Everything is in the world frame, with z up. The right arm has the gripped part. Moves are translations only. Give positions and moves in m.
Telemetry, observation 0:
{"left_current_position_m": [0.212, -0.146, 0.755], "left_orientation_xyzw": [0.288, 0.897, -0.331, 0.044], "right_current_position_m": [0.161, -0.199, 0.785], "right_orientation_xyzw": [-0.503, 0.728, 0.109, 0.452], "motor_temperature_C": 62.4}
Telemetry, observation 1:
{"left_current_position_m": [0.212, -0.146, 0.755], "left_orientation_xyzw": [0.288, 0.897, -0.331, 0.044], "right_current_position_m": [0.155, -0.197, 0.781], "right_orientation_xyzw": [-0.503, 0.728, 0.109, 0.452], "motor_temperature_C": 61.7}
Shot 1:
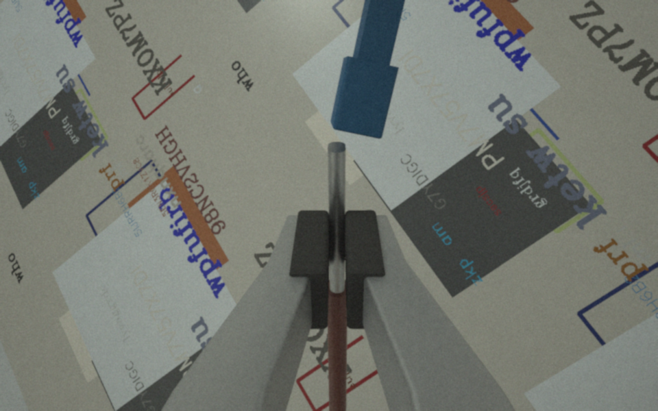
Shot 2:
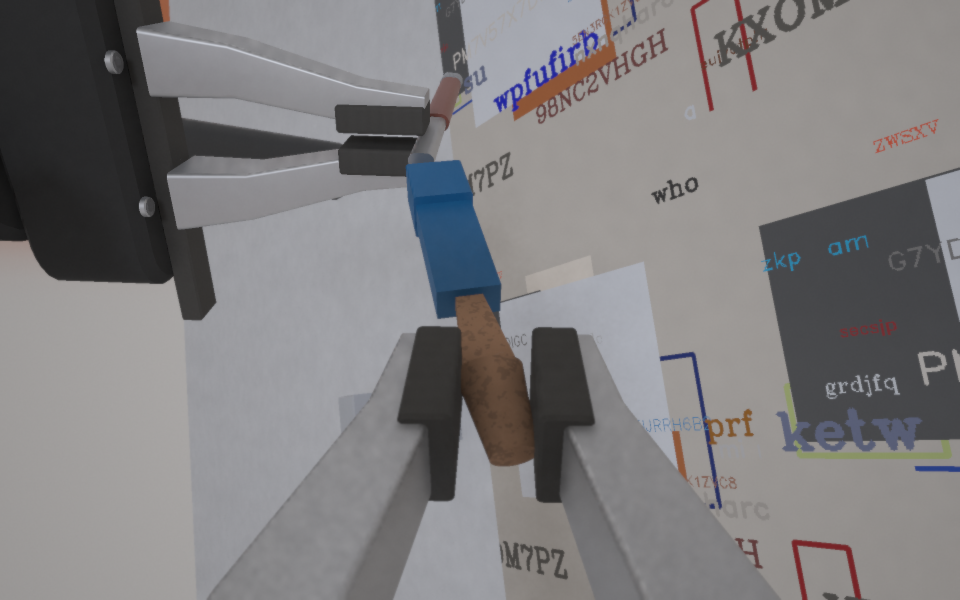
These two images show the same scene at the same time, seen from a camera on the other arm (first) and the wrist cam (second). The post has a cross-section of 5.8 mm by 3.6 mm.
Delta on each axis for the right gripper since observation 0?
[-0.006, 0.002, -0.004]
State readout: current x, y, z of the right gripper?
[0.155, -0.197, 0.781]
